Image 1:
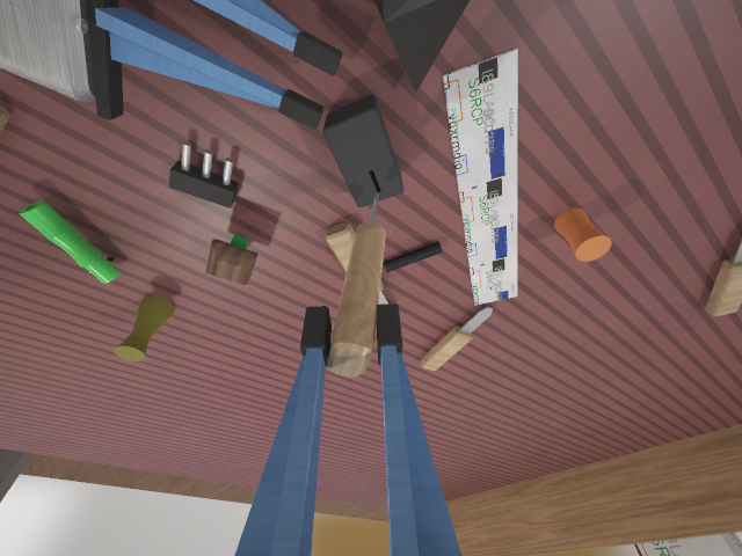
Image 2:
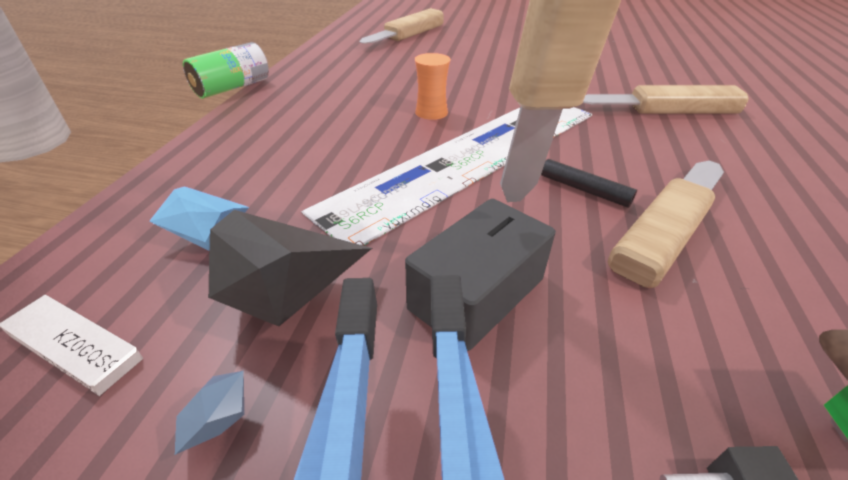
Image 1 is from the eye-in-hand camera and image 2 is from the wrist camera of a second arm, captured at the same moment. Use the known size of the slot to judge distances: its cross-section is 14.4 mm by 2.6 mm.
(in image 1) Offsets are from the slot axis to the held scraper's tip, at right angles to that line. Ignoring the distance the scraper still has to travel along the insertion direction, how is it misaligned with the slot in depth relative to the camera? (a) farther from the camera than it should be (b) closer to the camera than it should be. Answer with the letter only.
a
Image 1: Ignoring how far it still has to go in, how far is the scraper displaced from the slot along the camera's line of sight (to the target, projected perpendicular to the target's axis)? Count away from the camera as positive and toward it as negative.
+4.0 mm
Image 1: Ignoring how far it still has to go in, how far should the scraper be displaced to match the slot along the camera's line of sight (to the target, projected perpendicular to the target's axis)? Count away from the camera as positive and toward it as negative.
-4.0 mm
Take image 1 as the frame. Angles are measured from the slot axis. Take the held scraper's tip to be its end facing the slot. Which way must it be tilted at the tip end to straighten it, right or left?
left
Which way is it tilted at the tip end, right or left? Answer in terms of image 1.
right
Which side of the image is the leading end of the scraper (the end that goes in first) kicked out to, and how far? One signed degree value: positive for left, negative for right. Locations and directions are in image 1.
-7°
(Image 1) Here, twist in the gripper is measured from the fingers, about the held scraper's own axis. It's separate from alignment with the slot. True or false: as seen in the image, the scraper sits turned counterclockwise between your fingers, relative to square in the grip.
False
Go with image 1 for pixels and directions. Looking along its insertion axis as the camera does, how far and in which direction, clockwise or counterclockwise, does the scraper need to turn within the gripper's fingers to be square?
It needs to turn 16° counterclockwise in the fingers.
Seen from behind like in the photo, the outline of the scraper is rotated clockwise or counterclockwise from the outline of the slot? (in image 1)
clockwise
